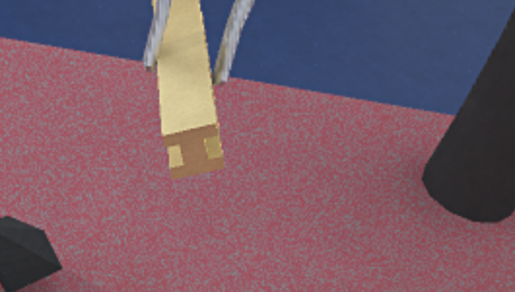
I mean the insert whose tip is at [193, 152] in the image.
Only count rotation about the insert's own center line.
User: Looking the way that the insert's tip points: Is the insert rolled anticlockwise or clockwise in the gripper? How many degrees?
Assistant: clockwise, 28°
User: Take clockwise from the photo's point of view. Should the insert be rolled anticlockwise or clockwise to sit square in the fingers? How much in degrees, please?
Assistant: clockwise, 28°
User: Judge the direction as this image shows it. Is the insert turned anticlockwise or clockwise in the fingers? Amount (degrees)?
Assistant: anticlockwise, 28°
